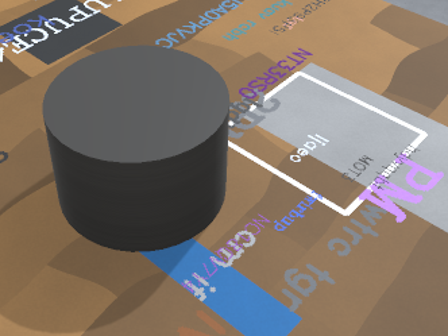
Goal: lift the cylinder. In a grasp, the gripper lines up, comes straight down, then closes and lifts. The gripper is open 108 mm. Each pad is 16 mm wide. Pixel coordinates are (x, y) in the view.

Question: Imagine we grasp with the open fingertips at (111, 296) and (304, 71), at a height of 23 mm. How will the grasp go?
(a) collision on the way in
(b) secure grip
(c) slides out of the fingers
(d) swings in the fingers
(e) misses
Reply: c
